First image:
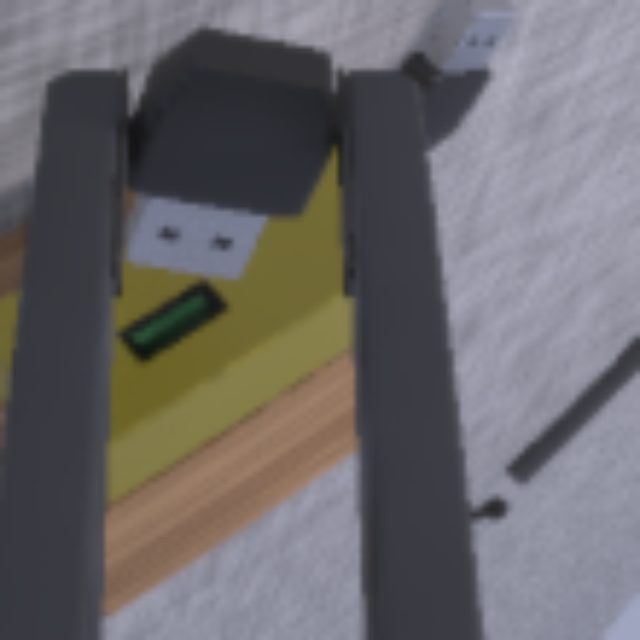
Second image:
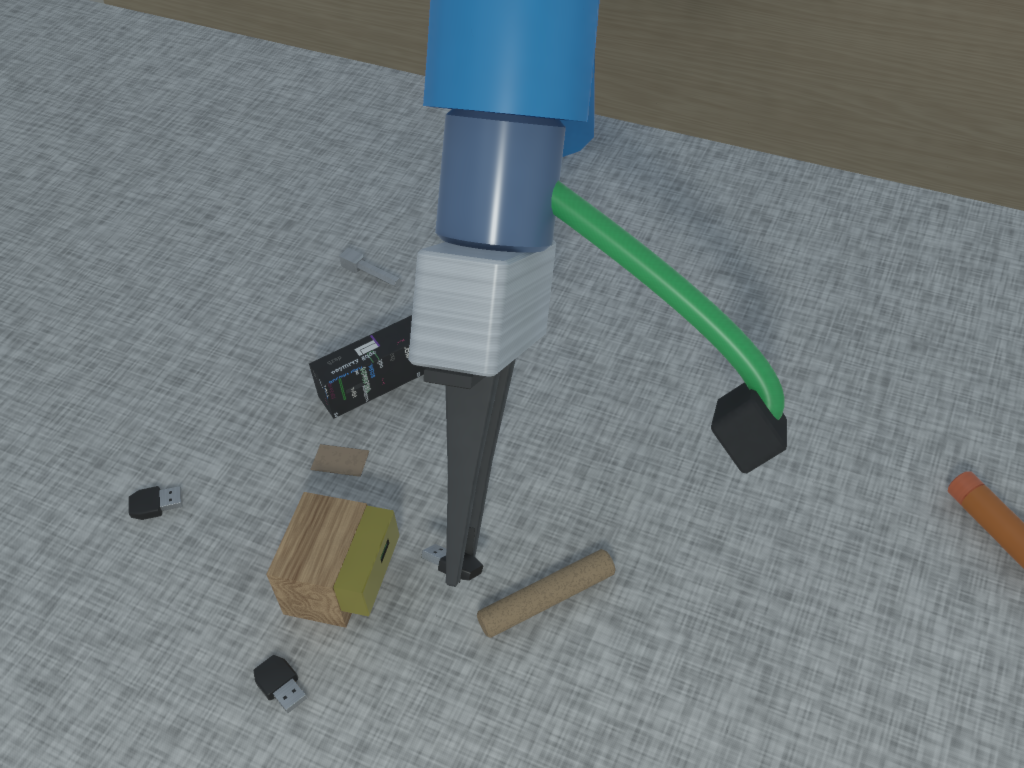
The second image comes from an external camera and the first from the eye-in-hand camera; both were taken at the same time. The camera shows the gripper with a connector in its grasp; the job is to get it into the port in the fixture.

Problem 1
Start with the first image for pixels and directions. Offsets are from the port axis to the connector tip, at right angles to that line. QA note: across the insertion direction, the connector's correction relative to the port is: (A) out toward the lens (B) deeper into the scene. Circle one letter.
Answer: B
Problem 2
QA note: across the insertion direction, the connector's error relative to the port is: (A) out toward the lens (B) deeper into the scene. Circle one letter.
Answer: A
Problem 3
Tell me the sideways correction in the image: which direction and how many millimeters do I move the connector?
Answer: Left, 1.3 mm
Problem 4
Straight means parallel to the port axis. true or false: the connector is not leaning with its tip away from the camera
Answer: true
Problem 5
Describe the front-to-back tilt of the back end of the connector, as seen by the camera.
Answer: Leaning away from the camera
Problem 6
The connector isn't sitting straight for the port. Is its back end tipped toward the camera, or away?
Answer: Away
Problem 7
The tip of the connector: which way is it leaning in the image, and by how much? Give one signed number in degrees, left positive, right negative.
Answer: 16.2°
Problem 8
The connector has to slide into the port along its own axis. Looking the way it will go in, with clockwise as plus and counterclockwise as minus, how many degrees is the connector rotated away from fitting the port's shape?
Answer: +36.5°
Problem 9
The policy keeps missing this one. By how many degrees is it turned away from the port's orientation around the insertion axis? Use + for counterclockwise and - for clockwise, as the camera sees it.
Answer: -36.5°
